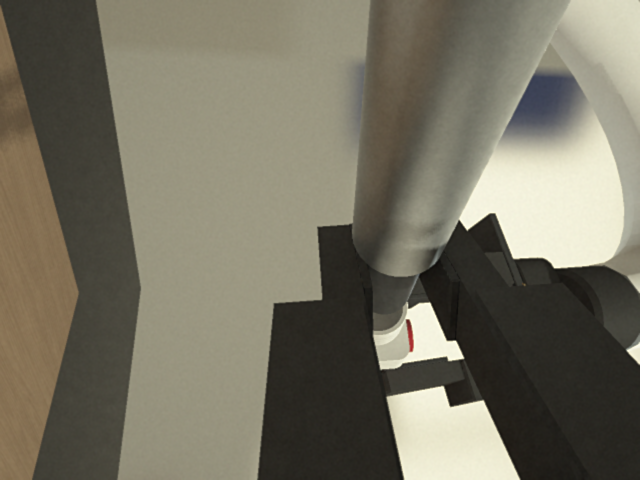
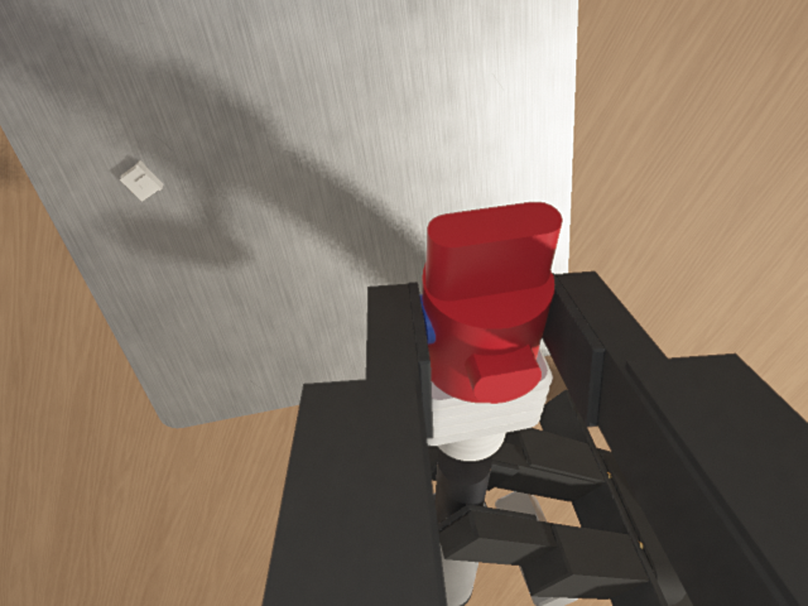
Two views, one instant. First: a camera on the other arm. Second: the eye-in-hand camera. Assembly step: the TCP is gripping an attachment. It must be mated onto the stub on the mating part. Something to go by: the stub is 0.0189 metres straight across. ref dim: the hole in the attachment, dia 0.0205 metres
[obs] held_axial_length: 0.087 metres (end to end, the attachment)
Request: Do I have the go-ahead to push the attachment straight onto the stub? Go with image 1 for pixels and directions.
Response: Yes. It's lined up and straight, so slide it straight on.
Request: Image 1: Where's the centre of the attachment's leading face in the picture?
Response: (377, 305)
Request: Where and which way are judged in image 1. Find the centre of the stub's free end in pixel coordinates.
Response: (383, 288)
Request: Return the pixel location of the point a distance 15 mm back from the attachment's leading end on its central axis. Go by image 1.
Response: (374, 316)
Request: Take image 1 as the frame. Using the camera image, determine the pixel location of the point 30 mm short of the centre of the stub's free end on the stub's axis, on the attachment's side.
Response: (376, 312)
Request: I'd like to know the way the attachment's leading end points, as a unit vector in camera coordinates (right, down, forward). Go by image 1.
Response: [-0.03, -0.42, -0.91]
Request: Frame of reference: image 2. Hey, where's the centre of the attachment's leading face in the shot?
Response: (467, 426)
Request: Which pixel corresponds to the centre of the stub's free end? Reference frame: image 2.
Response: (464, 459)
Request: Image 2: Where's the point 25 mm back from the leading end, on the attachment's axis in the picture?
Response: (473, 383)
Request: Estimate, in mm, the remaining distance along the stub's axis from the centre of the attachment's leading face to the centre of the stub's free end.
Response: 22.8 mm
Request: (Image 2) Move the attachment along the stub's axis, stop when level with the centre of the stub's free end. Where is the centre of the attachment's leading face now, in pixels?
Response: (463, 459)
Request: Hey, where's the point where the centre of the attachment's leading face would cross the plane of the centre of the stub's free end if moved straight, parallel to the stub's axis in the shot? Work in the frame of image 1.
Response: (382, 287)
